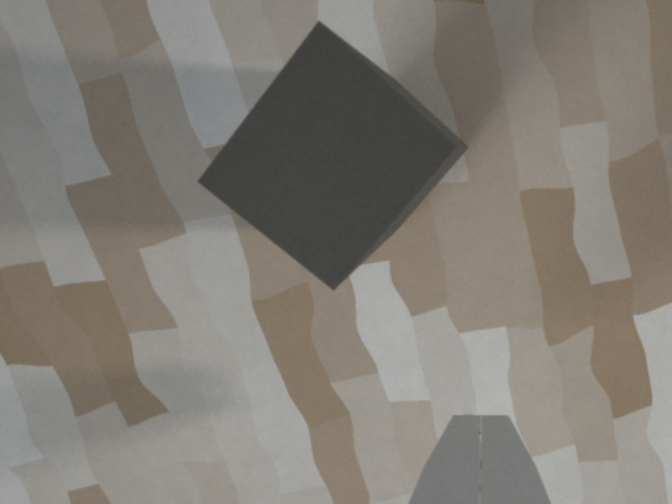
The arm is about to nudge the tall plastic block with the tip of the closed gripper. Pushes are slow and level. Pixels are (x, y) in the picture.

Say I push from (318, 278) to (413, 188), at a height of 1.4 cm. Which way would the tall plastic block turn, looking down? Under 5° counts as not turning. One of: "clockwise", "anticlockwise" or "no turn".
anticlockwise
